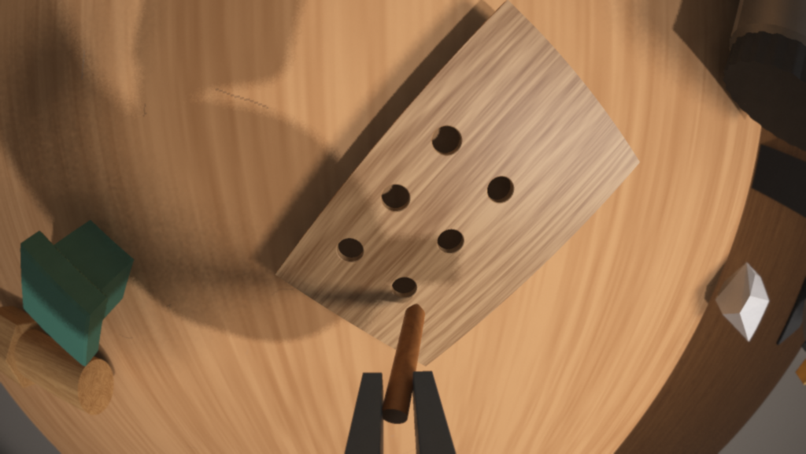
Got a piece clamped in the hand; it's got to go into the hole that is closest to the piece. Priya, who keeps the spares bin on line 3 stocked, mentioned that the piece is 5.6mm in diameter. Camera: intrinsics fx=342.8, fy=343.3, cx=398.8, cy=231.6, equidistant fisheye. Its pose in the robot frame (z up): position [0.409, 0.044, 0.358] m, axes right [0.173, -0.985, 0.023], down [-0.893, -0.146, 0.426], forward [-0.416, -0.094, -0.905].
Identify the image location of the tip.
(416, 306)
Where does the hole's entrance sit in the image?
(404, 288)
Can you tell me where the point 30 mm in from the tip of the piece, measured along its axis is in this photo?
(399, 389)
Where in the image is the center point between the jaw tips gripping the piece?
(397, 383)
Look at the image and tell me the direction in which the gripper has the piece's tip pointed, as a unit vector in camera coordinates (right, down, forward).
[0.16, -0.42, 0.89]
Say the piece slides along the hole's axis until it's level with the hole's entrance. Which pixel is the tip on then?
(415, 298)
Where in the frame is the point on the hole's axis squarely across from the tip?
(404, 296)
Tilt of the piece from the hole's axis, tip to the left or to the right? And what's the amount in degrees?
Right, 10 degrees
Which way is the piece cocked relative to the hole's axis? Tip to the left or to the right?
Right
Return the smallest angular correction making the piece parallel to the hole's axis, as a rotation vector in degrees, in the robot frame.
[10, 2, 0]
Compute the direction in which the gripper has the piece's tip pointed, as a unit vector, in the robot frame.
[0.03, -0.18, -0.98]
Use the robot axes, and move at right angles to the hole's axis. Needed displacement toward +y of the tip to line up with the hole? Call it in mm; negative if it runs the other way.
4.0
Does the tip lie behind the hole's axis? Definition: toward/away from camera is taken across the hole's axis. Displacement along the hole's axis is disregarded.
Yes
